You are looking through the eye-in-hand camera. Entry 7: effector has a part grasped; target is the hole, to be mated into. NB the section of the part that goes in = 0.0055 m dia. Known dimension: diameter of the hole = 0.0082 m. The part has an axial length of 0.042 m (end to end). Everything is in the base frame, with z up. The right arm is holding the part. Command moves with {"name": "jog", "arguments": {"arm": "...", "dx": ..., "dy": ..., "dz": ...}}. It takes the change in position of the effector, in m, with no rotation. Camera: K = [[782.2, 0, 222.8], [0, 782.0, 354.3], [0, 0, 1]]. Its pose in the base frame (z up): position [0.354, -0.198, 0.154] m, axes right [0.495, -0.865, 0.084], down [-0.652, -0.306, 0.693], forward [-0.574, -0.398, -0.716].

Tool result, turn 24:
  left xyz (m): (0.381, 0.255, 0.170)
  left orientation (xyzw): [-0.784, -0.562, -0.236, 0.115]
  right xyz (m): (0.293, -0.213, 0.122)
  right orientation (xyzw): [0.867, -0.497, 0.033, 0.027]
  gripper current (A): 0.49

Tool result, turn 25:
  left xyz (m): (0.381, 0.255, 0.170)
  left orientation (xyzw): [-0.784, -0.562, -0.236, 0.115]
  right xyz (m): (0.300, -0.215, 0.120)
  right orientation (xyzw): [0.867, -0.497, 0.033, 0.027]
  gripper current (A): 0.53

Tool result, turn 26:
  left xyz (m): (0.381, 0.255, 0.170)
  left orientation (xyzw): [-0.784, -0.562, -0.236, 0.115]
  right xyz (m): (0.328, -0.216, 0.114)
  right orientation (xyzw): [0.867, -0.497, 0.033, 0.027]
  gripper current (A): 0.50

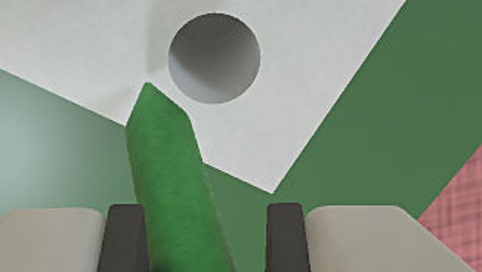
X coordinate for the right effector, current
0.328 m
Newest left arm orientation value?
[-0.784, -0.562, -0.236, 0.115]
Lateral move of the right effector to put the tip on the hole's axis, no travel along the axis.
{"name": "jog", "arguments": {"arm": "right", "dx": 0.004, "dy": -0.004, "dz": 0.000}}
